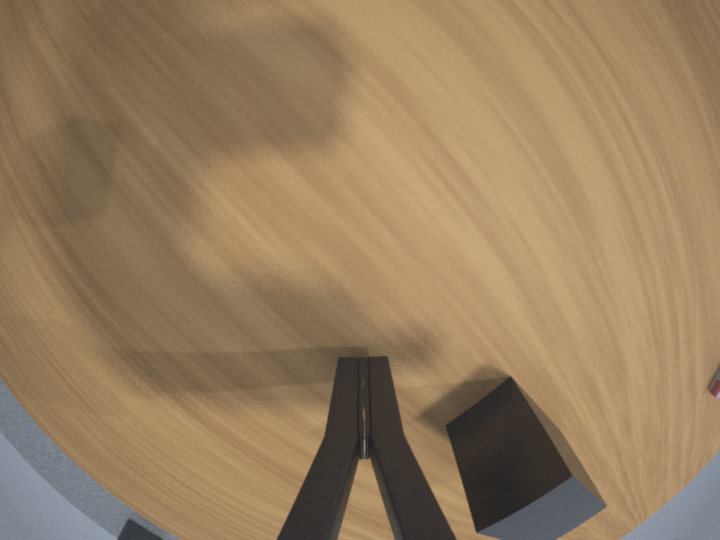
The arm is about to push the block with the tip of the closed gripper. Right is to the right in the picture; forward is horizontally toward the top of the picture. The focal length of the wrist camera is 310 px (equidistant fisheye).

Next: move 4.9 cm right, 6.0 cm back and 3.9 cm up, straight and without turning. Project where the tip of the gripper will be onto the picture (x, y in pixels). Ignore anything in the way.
(491, 537)

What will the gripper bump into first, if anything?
The block

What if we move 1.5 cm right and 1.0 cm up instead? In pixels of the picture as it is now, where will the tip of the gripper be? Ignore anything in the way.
(412, 389)

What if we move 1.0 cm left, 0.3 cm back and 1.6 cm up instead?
(328, 410)

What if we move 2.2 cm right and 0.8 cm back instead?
(426, 387)
